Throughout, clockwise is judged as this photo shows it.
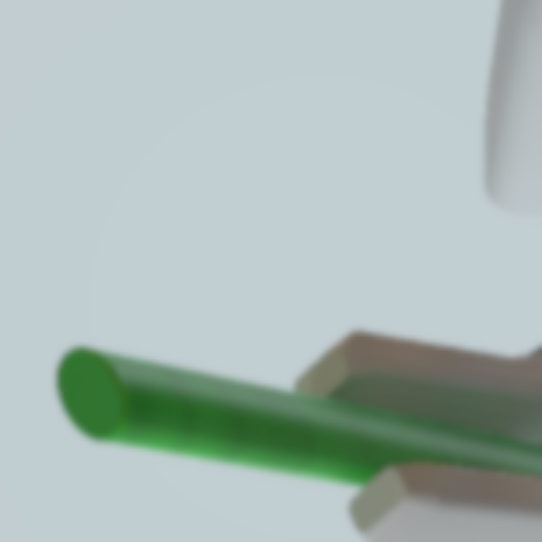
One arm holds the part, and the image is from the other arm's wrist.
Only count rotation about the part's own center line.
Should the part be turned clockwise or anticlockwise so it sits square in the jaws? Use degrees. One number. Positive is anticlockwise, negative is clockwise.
-17

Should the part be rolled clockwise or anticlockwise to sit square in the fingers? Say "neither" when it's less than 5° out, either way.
clockwise
